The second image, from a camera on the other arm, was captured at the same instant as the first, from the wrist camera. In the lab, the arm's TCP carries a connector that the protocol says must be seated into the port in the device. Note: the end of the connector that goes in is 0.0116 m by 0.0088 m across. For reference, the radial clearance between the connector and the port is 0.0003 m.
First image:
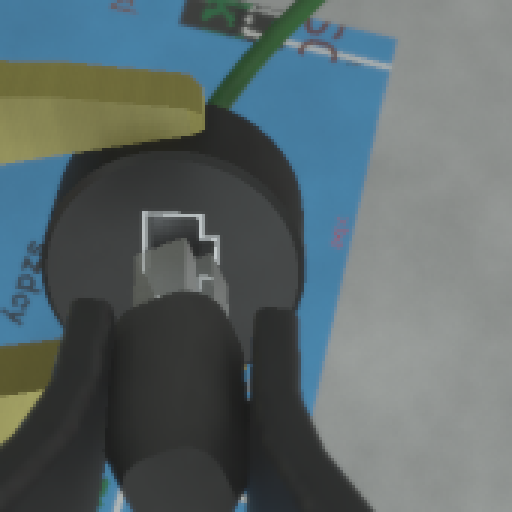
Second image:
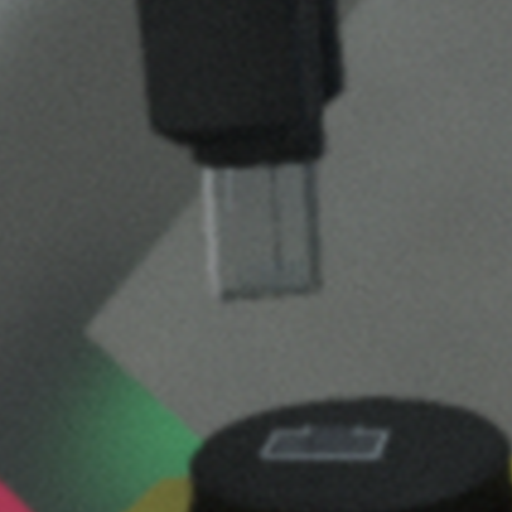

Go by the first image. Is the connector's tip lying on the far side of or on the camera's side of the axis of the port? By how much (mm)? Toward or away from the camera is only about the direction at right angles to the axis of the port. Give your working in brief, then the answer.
The first image: tip at [178, 283], port at [171, 256]
The second image: tip at [266, 292], port at [324, 445]
Let g be the gap along the axis, d the offset away from the first image's camera, and s the offset to the right in the first image
s ≈ 1.3 mm
In the first image it looks 3.2 mm out along the axis: 0.48 g + 0.88 d - 0.01 s = 3.2
In the second image it looks 17.7 mm out along the axis: 0.94 g - 0.1 d + 0.33 s = 17.7
Solving: g = 17.7 mm, d = -6.0 mm
So: 6.0 mm to the camera's side
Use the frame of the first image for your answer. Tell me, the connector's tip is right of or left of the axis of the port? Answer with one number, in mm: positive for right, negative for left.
1.3
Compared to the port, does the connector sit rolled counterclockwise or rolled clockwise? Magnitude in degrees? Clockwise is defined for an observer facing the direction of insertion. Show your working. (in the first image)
Across its tip, its midline runs from [145, 295] to [210, 271]
Matched to the port, that would run from [142, 282] to [213, 284]
So it's rolled about 24° counterclockwise
So: 24° counterclockwise
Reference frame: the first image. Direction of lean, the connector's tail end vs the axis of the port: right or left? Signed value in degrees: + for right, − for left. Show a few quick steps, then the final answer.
Tip at [178, 283]
30 mm back along its center line: [178, 422]
If it were straight, that would be at [161, 422]
The difference has a component of 16.6 px right
At about 9.47 px/mm, that's 16.6 / 9.47 = 1.8 mm
Its tail end leans asin(1.8 / 30) = 3° that way, so its tip points left
So: 3
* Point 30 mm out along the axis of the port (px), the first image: [156, 376]
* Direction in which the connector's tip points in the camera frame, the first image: [0.00, -0.41, 0.91]
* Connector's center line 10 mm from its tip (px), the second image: [260, 204]
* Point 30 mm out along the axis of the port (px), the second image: [307, 187]
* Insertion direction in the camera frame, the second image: [0.07, 1.00, 0.05]
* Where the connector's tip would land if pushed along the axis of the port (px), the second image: [276, 440]
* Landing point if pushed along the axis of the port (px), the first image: [185, 218]
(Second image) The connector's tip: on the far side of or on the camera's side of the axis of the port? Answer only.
Far side
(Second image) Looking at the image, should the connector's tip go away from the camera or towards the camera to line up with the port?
Towards
